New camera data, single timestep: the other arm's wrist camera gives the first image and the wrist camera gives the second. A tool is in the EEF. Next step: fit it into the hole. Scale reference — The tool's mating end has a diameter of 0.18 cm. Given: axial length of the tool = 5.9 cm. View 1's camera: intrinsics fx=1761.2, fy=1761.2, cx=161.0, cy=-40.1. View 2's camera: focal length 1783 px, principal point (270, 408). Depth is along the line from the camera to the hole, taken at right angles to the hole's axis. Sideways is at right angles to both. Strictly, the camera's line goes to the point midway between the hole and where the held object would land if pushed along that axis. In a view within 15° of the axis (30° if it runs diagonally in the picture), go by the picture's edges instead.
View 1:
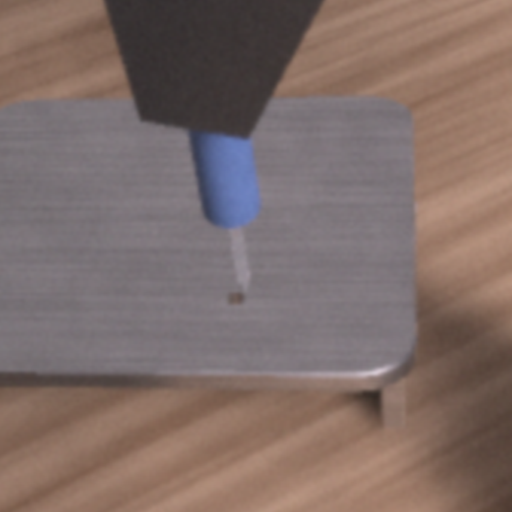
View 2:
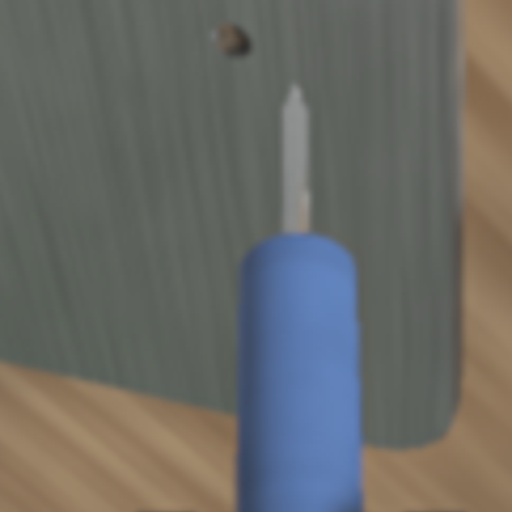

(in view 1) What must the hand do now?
Tilt the tool's back end 3.8° right and 19.0° away from the camera, pivoting on its tip. Shift the tool 2 mm left and 8 mm away from the camera. Then push it straight in.
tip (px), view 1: (245, 289)
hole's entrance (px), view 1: (235, 298)
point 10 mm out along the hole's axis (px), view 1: (231, 241)
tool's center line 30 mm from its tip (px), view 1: (222, 151)
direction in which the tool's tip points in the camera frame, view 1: [0.14, 0.74, 0.65]
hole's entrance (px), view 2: (232, 41)
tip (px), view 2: (294, 86)
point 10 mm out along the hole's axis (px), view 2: (188, 123)
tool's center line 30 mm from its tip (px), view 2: (297, 398)
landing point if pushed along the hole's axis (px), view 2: (321, 31)
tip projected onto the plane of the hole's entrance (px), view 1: (248, 328)
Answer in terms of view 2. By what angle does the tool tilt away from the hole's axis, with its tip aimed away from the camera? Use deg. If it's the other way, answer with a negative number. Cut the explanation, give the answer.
+7.0
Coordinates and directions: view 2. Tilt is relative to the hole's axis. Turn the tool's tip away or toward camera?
toward
